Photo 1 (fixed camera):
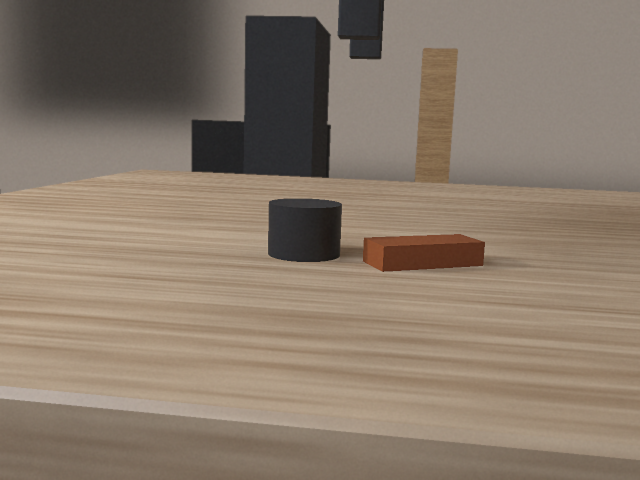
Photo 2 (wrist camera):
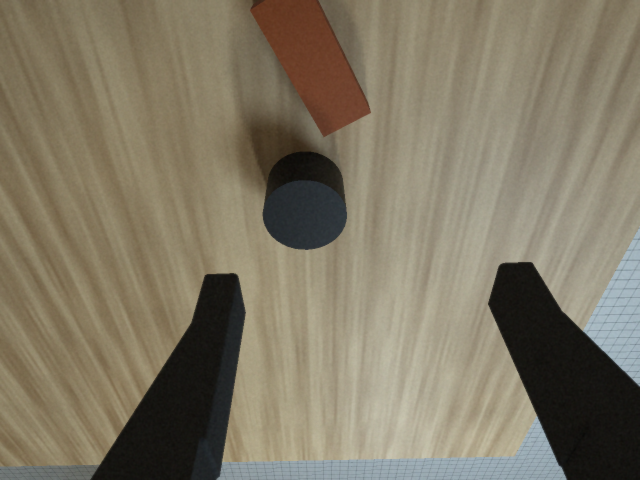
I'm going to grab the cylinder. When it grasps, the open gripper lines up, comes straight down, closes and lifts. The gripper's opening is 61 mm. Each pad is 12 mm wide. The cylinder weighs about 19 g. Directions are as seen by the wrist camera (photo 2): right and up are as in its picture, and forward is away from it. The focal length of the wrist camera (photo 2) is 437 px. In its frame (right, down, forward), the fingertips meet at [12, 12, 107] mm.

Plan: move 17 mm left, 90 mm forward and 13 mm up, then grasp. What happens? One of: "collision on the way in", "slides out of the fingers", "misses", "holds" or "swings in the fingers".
slides out of the fingers
